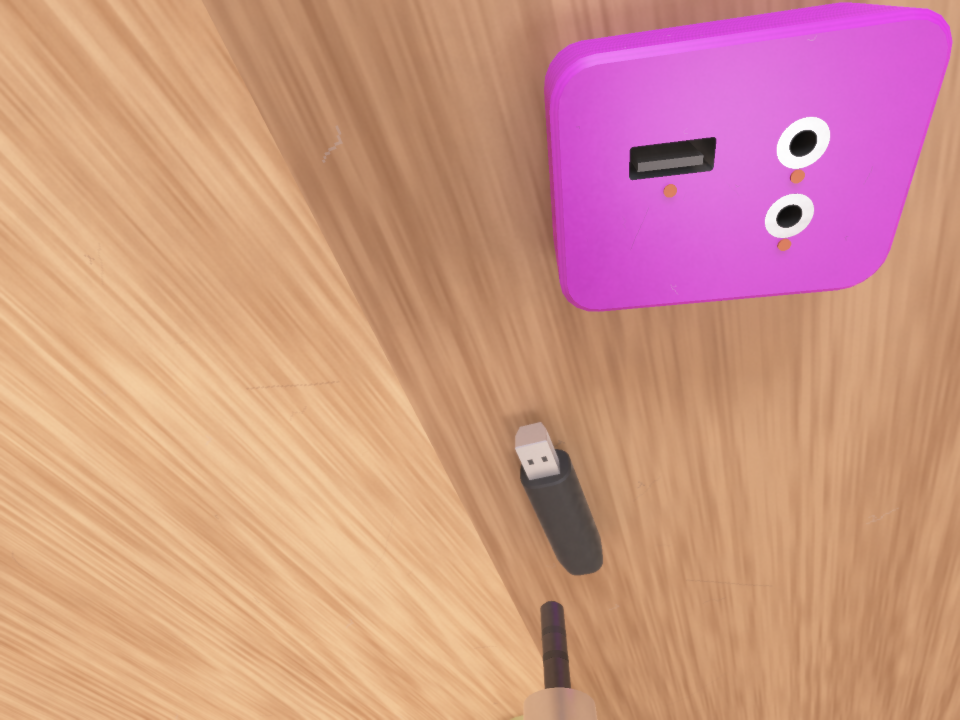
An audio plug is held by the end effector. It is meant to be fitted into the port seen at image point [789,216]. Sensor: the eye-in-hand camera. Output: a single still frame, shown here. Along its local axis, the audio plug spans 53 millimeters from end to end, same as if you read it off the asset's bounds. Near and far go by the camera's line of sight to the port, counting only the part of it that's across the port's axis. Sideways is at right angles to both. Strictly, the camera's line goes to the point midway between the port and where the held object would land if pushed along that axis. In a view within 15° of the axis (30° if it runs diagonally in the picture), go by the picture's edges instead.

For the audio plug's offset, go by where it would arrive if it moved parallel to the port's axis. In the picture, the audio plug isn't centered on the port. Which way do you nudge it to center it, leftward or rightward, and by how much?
Rightward, 52.4 mm
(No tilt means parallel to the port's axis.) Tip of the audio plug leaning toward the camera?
No
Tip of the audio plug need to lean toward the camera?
Yes
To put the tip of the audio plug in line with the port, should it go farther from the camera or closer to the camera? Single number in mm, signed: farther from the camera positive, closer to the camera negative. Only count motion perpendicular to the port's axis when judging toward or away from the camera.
-25.9
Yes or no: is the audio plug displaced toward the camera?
No
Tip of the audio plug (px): [551, 605]
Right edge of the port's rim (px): [802, 211]
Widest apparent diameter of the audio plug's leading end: 16 px
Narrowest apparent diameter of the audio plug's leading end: 10 px
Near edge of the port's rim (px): [787, 205]
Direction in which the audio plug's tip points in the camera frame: [0.04, -0.53, 0.85]
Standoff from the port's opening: 39.2 mm
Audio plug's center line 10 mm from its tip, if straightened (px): [555, 676]
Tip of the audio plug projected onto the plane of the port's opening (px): [541, 427]
